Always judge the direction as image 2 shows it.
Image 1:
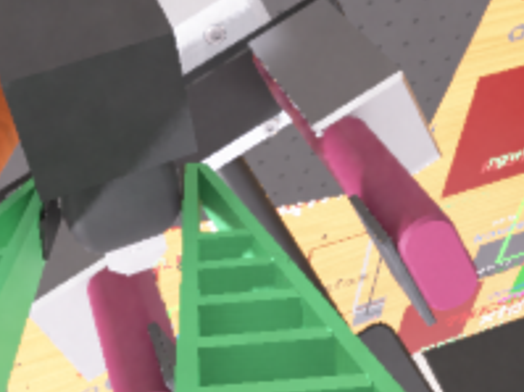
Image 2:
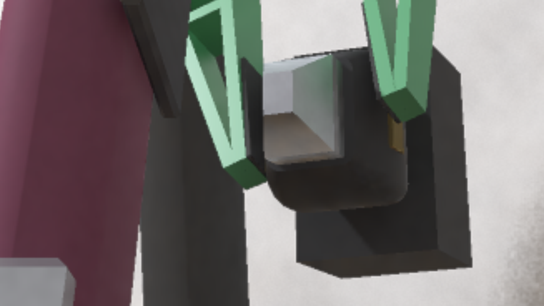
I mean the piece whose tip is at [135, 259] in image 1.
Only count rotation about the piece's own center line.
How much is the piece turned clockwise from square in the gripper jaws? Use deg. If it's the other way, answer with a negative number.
+16
